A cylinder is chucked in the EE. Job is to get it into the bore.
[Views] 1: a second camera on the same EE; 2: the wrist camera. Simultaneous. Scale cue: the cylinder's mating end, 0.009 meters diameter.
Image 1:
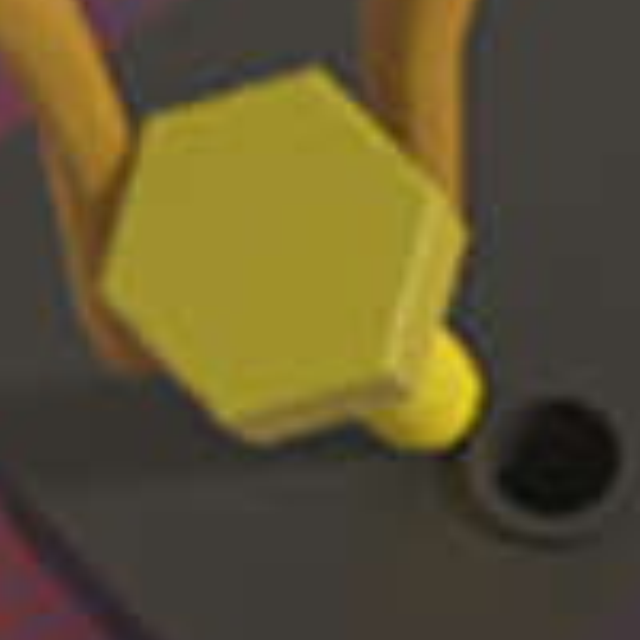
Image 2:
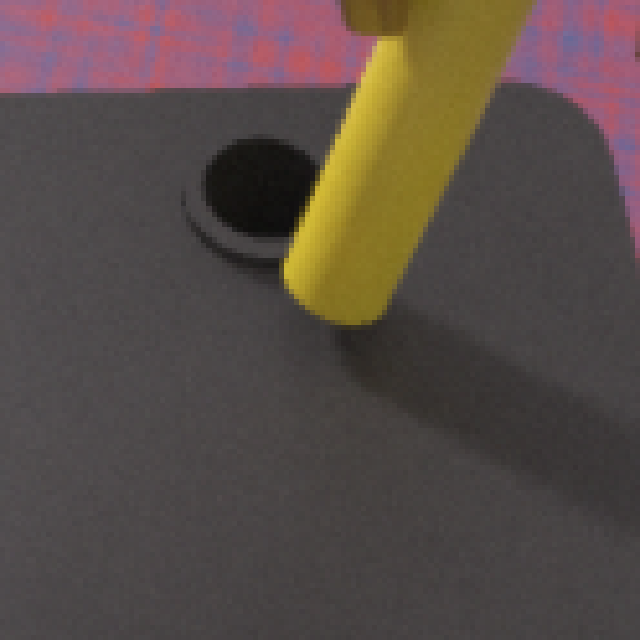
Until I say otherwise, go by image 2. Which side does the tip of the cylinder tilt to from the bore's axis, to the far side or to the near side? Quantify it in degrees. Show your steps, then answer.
Tip at [336, 283]
20 mm back along its center line: [421, 97]
If it were straight, that would be at [359, 129]
The difference has a component of 51.2 px to the far side
At about 11.09 px/mm, that's 51.2 / 11.09 = 4.6 mm
Its rear end leans asin(4.6 / 20) = 13° that way, so its tip points to the near side
Answer: 13° to the near side
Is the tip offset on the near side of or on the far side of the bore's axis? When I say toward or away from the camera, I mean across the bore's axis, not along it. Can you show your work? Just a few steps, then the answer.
Image 2: tip at [336, 283], bore at [265, 188]
Image 1: tip at [419, 392], bore at [554, 456]
Let g be the gap along the axis, d the offset away from image 2's camera, and s the offset to the right in image 2
s ≈ 6.7 mm
In image 2 it looks -7.0 mm out along the axis: 0.59 g + 0.81 d - 0.03 s = -7.0
In image 1 it looks 5.8 mm out along the axis: 0.43 g - 0.81 d - 0.4 s = 5.8
Solving: g = 1.6 mm, d = -9.6 mm
Answer: Near side
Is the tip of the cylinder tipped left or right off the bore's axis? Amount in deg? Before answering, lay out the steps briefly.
Tip at [336, 283]
20 mm back along its center line: [421, 97]
If it were straight, that would be at [359, 129]
The difference has a component of 60.0 px right
At about 13.83 px/mm, that's 60.0 / 13.83 = 4.3 mm
Its rear end leans asin(4.3 / 20) = 12° that way, so its tip points left
Answer: 12° left
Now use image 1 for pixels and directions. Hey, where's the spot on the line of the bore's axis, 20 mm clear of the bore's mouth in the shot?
[546, 332]
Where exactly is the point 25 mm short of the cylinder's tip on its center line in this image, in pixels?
[358, 333]
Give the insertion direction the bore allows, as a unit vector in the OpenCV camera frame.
[0.07, 0.30, 0.95]
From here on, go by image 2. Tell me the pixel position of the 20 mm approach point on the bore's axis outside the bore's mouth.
[277, 25]
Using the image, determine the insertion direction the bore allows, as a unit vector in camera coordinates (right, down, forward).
[-0.19, 0.37, 0.91]
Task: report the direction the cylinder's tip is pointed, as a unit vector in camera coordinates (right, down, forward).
[-0.40, 0.55, 0.74]
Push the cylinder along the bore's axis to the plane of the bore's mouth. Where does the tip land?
[334, 293]
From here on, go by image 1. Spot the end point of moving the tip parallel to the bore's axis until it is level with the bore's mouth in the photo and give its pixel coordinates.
[421, 401]
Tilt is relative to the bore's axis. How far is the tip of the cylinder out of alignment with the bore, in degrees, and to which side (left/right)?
7 degrees, right
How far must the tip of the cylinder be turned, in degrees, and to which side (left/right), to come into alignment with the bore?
7 degrees, left
